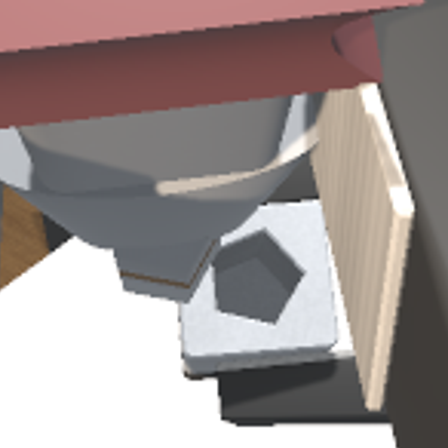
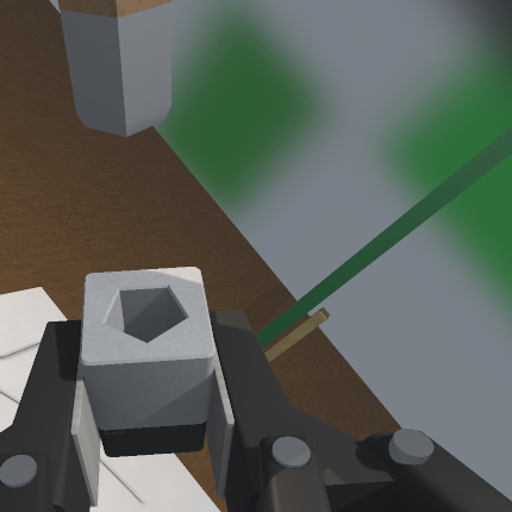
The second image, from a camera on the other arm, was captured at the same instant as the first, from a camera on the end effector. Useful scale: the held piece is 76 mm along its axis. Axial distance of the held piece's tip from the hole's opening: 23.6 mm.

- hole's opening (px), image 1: [254, 278]
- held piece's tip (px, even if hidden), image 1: [165, 257]
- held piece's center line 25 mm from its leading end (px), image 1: [161, 204]
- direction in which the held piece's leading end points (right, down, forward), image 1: [0.02, 0.29, 0.96]
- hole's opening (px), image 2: [144, 310]
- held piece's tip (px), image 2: [124, 118]
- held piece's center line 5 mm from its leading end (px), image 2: [120, 73]
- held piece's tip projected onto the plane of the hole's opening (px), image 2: [136, 264]
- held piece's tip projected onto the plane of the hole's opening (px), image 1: [168, 292]

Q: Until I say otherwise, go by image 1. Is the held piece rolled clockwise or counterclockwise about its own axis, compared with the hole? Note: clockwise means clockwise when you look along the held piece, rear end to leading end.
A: counterclockwise

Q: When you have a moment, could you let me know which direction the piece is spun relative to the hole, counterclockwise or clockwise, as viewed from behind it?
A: Counterclockwise

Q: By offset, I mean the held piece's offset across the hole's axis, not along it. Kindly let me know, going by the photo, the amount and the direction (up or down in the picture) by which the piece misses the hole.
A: Down, 2 mm

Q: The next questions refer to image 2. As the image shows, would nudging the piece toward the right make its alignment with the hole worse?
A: No

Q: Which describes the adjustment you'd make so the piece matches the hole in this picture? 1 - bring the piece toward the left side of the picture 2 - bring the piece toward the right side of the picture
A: 2
